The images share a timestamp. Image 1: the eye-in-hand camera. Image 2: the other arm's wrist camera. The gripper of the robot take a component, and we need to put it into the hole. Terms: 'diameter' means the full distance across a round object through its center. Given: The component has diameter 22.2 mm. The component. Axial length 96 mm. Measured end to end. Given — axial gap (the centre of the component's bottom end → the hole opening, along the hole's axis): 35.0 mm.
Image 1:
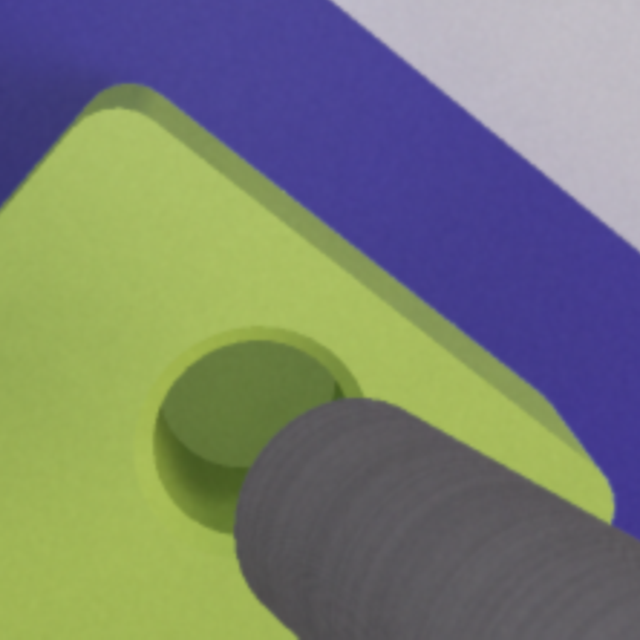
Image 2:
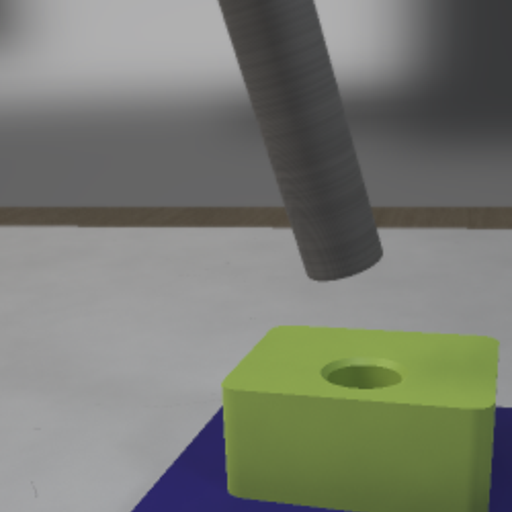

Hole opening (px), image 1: (254, 442)
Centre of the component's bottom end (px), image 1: (345, 513)
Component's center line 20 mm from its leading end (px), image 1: (431, 576)
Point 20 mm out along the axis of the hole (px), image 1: (259, 494)
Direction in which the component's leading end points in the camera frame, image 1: [-0.50, -0.01, 0.87]
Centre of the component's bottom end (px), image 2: (344, 262)
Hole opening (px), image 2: (364, 372)
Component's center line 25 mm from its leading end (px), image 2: (319, 179)
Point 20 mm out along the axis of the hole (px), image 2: (364, 308)
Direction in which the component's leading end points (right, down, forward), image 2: [0.31, 0.85, 0.42]
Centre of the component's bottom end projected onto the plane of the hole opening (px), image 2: (345, 378)
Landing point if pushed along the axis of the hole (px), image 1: (322, 420)
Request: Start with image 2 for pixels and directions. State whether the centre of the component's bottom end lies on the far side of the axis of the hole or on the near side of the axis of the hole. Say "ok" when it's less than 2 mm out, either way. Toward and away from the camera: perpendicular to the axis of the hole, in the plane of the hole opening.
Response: Near side
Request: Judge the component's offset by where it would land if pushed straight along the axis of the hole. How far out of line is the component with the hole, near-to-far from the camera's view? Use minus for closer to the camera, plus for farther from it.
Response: -6 mm
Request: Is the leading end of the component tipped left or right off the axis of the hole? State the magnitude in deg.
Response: 15° right
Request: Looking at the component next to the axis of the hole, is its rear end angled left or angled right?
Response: Left
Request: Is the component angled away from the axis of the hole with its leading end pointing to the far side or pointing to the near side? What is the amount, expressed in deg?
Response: 9° to the far side
